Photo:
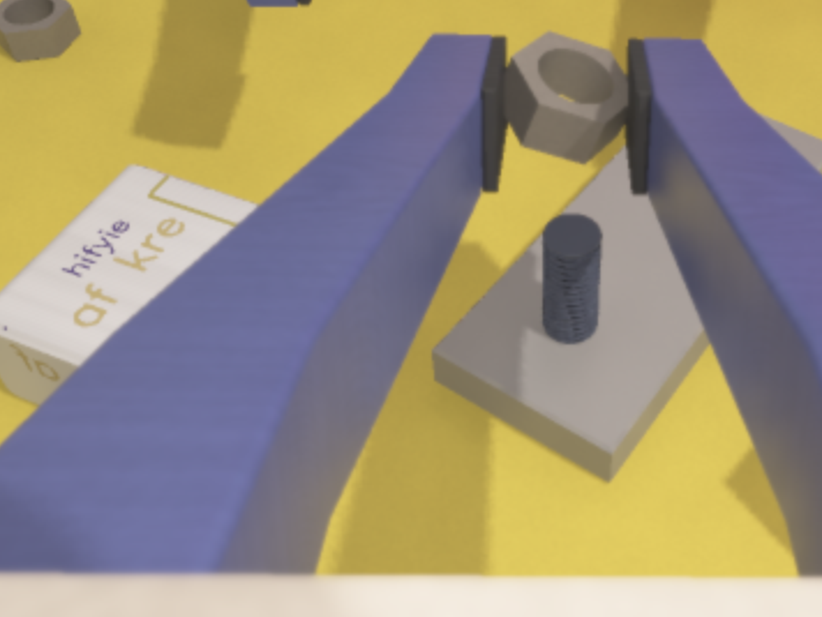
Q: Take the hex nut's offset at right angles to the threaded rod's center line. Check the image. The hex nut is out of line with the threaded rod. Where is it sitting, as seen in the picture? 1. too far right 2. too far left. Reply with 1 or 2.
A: 2

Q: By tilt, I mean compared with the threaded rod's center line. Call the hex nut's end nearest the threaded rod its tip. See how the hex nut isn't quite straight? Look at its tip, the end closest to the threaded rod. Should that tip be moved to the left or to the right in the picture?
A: Right

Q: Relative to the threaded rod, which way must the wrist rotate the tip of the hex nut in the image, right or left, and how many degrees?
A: Right, 18 degrees

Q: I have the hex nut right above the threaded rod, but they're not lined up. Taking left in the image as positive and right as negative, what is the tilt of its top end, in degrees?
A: -18°

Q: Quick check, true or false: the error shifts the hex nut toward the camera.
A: True

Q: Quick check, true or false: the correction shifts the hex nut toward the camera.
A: False
